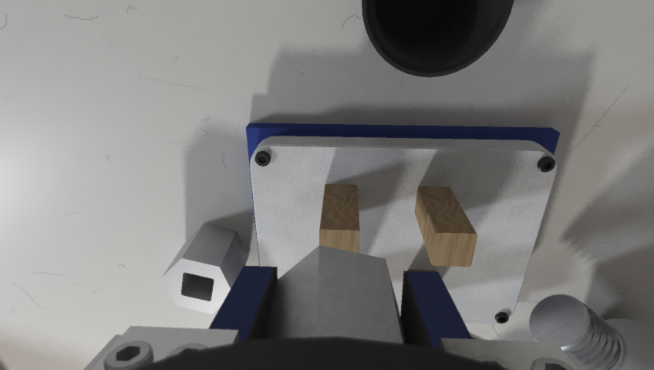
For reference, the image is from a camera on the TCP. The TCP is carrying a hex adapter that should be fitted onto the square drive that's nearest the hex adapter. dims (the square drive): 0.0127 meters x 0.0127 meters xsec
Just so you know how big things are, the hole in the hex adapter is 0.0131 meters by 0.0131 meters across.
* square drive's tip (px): (339, 246)
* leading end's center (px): (337, 293)
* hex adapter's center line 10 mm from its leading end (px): (338, 326)
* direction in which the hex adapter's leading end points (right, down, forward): [0.00, -0.48, 0.88]
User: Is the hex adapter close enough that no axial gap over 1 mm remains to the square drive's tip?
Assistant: no
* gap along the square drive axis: 26.8 mm
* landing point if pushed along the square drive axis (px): (339, 232)
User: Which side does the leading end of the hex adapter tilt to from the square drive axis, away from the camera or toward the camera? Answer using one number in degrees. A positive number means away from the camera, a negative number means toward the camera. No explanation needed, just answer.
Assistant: -2
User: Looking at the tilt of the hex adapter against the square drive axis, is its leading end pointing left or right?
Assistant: left
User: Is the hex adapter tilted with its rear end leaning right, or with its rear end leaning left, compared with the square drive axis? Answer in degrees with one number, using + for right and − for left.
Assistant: 2
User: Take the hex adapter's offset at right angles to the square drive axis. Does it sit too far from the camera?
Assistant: No.
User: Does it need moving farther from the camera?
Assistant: Yes.
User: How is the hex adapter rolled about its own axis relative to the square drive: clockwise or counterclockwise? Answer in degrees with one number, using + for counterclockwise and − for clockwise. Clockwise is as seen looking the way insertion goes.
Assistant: 16
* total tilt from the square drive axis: 3°
